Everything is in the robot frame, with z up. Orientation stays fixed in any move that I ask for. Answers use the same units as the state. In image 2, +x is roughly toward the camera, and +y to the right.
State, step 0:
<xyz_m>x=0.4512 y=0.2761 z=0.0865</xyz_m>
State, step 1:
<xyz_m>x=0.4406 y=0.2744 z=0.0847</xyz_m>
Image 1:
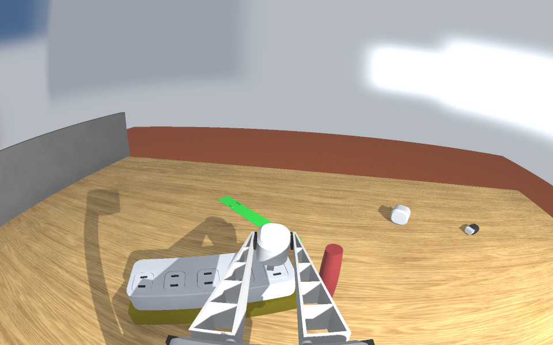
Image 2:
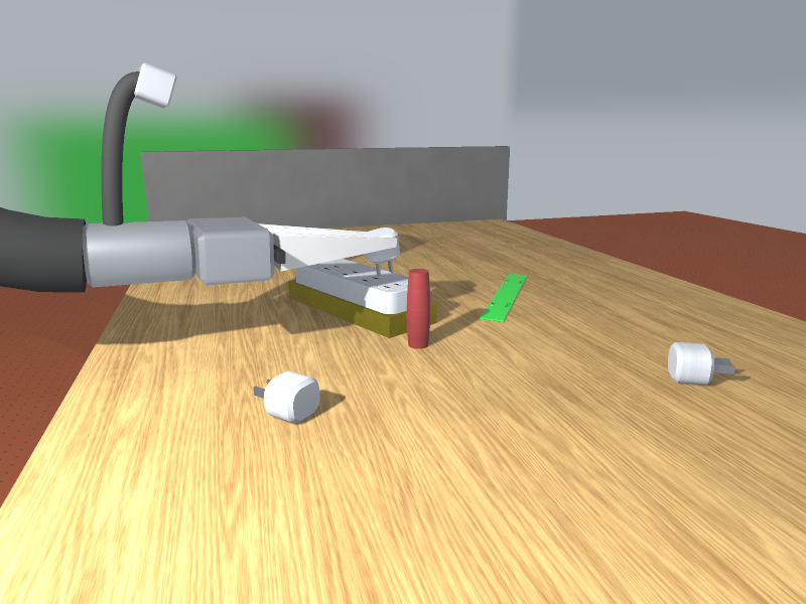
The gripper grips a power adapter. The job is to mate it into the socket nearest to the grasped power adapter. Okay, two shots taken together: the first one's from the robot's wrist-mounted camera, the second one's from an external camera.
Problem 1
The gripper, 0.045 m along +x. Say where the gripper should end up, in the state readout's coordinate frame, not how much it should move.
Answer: x=0.4856 y=0.2744 z=0.0847
